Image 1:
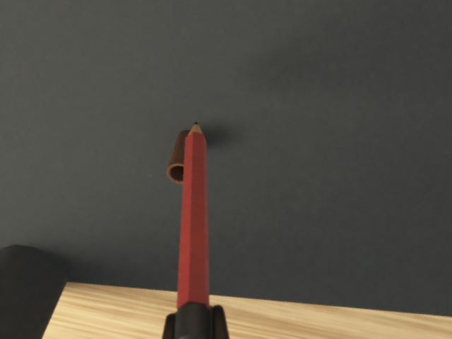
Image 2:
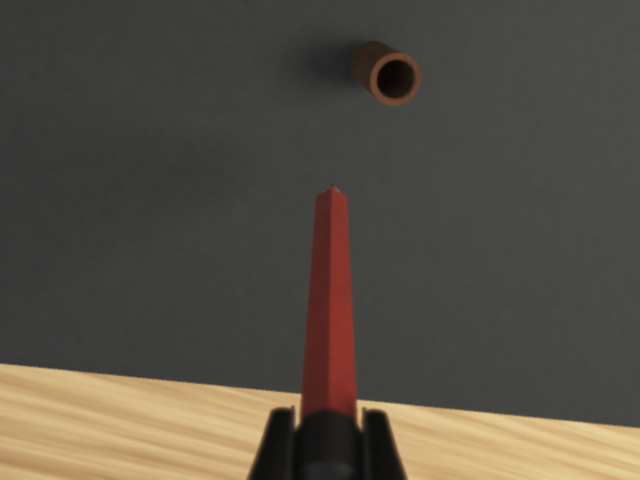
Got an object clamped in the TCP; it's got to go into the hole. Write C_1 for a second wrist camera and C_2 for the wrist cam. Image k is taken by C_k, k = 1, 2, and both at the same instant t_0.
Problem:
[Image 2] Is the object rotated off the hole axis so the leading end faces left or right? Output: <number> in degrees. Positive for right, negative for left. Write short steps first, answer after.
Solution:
Leading end at (331, 185)
50 mm back along its center line: (330, 255)
If it were straight, that would be at (363, 251)
The difference has a component of 32.3 px left
At about 3.95 px/mm, that's 32.3 / 3.95 = 8.2 mm
Its tail end leans asin(8.2 / 50) = 9° that way, so its leading end points right
Answer: 9
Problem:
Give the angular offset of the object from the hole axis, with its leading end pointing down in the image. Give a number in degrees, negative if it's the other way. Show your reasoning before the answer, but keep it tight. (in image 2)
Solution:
Leading end at (331, 185)
50 mm back along its center line: (330, 255)
If it were straight, that would be at (363, 251)
The difference has a component of 3.8 px down in the image
At about 3.61 px/mm, that's 3.8 / 3.61 = 1.1 mm
Its tail end leans asin(1.1 / 50) = 1° that way, so its leading end points up in the image
Answer: -1
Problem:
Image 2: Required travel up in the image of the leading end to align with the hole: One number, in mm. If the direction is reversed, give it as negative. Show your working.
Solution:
Leading end at (331, 185), hole at (395, 79)
Gap along the axis ≈ 0.2 mm
Pushed straight in, it lands at (331, 185)
Its miss has a component of 103.1 px down in the image
Scale that way ≈ 3.12 px/mm
Offset = 103.1 / 3.12 = 33.0 mm
Answer: 33.0
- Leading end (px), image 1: (196, 122)
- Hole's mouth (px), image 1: (179, 174)
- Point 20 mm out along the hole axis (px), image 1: (172, 198)
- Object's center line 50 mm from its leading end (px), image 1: (195, 184)
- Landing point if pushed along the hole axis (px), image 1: (196, 122)
